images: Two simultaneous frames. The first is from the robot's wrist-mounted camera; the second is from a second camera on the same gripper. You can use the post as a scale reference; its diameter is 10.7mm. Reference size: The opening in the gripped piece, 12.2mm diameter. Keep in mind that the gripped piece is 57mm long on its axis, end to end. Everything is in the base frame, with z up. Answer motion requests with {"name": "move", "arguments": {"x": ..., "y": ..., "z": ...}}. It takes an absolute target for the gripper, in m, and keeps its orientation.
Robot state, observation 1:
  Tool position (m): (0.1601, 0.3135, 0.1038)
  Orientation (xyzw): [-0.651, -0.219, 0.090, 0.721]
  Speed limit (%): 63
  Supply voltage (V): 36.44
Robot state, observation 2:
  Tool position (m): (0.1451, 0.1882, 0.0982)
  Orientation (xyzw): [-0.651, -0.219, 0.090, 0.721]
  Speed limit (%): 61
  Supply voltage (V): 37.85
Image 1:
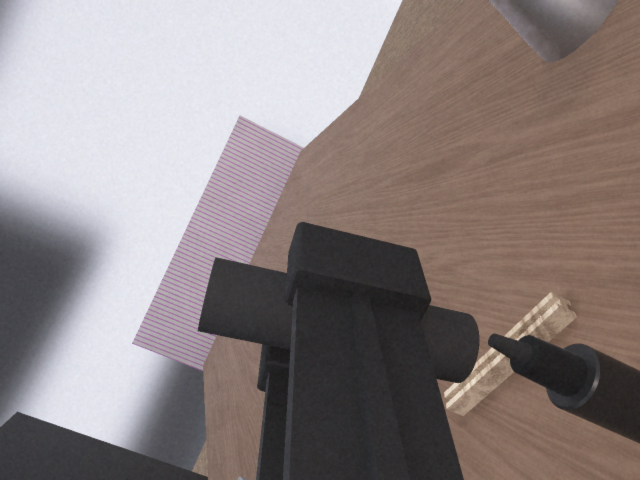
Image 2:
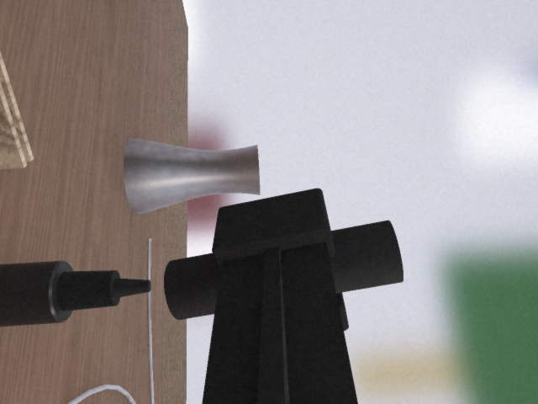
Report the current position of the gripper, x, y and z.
(0.1451, 0.1882, 0.0982)
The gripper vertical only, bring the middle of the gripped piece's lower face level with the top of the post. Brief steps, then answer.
Now at (0.1451, 0.1882, 0.0982)
Move by (0.0000, 0.0000, -0.0079)
x: 0.1451 + 0.0000 = 0.1451
y: 0.1882 + 0.0000 = 0.1882
z: 0.0982 - 0.0079 = 0.0903
=> {"name": "move", "arguments": {"x": 0.1451, "y": 0.1882, "z": 0.0903}}
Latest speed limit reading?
61%
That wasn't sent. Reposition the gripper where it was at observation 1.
{"name": "move", "arguments": {"x": 0.1601, "y": 0.3135, "z": 0.1038}}
